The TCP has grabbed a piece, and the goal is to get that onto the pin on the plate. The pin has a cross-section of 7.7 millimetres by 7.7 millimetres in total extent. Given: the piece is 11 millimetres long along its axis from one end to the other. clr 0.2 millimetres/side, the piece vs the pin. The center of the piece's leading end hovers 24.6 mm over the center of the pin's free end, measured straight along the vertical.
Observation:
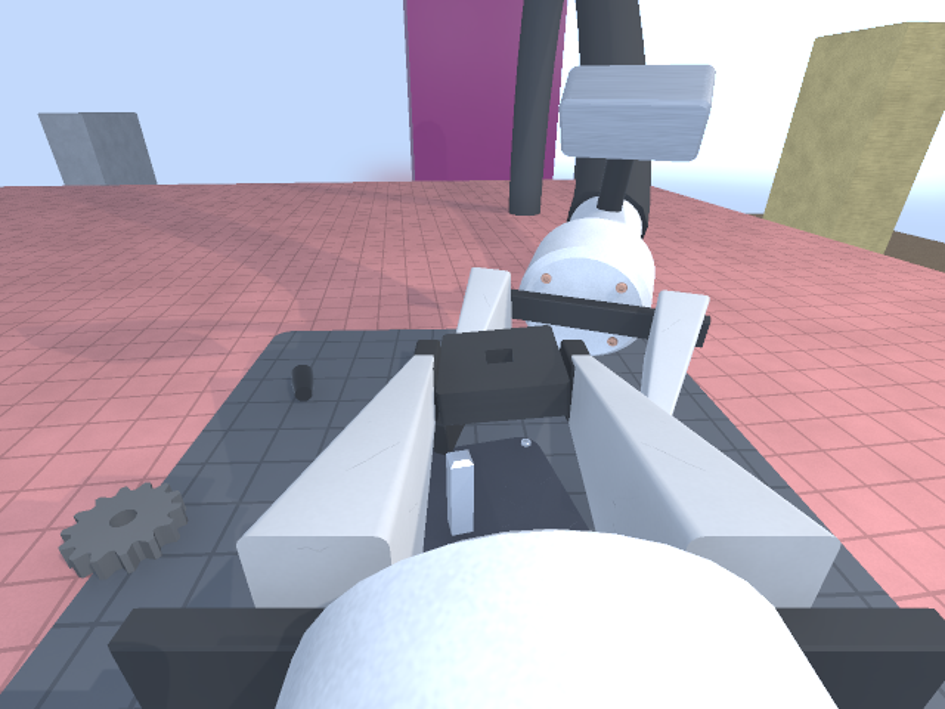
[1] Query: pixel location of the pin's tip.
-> (459, 455)
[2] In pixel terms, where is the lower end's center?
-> (501, 385)
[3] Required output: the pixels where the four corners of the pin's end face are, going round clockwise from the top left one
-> (451, 452), (465, 449), (468, 459), (454, 461)
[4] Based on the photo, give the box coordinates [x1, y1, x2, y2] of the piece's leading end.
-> [440, 352, 570, 426]
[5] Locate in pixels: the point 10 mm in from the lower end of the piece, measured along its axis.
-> (499, 357)
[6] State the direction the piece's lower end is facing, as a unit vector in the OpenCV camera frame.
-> [0.10, 0.87, 0.48]
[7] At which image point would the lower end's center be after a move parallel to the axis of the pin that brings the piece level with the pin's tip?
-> (498, 448)
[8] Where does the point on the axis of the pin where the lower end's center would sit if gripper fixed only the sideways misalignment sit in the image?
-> (459, 391)
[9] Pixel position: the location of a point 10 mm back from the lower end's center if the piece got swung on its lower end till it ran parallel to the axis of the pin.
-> (502, 357)
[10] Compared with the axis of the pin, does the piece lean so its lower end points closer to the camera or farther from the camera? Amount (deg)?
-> Farther, 1 degree
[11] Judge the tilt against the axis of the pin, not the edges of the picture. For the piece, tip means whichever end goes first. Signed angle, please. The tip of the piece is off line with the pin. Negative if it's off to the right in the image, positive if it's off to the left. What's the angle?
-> -6°
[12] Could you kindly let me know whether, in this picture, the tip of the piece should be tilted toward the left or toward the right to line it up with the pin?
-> The tip should be tilted toward the left.
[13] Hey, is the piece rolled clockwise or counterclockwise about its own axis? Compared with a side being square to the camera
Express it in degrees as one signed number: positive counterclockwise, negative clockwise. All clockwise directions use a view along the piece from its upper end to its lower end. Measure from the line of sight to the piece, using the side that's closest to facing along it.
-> 1
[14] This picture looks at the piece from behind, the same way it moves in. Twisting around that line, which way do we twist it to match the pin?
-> Counterclockwise.
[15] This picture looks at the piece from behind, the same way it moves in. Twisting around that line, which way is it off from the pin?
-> Clockwise.
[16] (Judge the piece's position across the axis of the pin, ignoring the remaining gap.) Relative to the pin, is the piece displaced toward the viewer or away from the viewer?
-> Away from the viewer
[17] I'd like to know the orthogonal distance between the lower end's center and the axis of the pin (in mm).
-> 13 mm
